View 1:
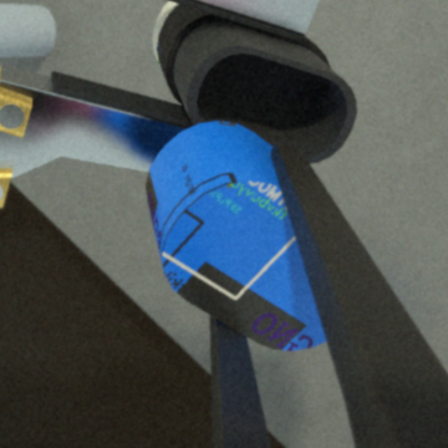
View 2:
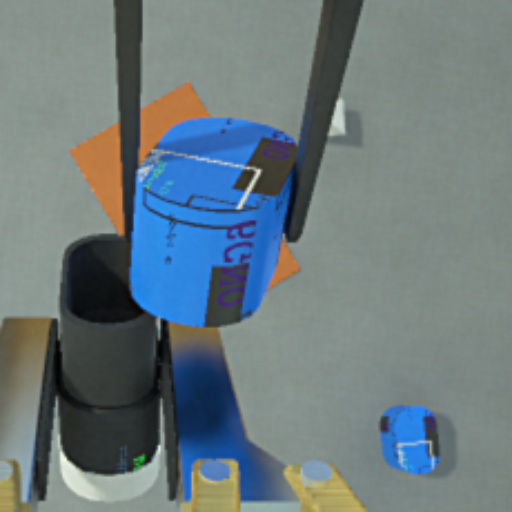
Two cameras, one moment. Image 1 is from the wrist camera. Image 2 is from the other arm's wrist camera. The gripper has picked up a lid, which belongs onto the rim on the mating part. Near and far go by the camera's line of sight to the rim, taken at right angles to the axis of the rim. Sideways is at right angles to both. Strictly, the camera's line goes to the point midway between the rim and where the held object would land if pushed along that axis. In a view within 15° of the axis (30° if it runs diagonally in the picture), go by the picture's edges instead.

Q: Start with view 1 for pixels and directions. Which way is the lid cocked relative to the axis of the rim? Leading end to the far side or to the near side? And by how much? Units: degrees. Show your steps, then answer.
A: If it were straight, the lid would be seen about 29° from end-on
It's seen about 33° from end-on
Its rear end leans 33 - 29 = 4° to the far side, so its leading end points to the near side
=> near side, 4°

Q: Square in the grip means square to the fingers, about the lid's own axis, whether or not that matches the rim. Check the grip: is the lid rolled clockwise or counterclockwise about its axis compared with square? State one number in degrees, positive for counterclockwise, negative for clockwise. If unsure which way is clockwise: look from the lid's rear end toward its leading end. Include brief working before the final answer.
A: Across its leading end, its midline runs from (198, 246) to (283, 154)
Square in the fingers, that would run from (216, 254) to (264, 145)
So it's rolled about 20° clockwise
=> -20

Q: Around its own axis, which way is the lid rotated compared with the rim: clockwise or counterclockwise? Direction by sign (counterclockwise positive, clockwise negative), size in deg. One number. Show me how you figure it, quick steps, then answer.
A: Across its leading end, its midline runs from (198, 246) to (283, 154)
Matched to the rim, that would run from (216, 254) to (264, 145)
So it's rolled about 20° clockwise
=> -20

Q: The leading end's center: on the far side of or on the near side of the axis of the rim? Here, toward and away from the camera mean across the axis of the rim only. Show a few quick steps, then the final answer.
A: View 1: leading end at (239, 201), rim at (273, 107)
View 2: leading end at (206, 271), rim at (108, 278)
Let g be the gap along the axis, d the offset away from view 1's camera, and s the offset to the right in view 1
s ≈ -13.1 mm
In view 1 it looks 9.8 mm out along the axis: 0.41 g + 0.91 d + 0.12 s = 9.8
In view 2 it looks 1.1 mm out along the axis: 0.82 g + 0.43 d + 0.38 s = 1.1
Solving: g = 1.1 mm, d = 12.0 mm
=> far side
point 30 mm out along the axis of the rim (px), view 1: (328, 181)
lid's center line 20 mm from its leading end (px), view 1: (269, 265)
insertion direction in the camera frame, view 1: [-0.11, -0.41, 0.91]
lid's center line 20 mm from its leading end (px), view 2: (219, 168)
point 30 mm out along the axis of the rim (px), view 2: (106, 121)
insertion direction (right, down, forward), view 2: [0.00, 0.76, 0.65]
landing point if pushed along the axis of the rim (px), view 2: (205, 276)
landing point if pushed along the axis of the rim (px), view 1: (238, 198)

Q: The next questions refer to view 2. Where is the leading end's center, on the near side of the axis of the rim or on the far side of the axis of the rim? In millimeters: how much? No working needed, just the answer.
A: far side, 1.4 mm

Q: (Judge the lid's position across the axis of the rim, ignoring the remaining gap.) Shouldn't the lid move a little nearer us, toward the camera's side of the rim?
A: Yes
